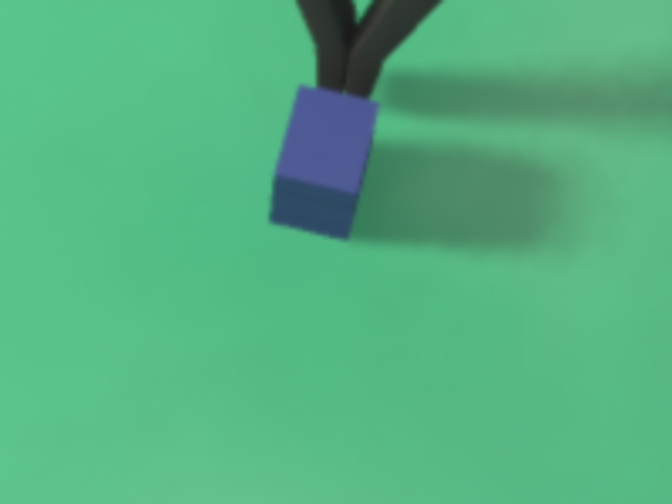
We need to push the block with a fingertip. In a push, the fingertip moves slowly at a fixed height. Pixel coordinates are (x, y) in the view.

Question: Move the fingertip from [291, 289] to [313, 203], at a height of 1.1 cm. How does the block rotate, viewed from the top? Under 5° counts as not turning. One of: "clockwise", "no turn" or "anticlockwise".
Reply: no turn
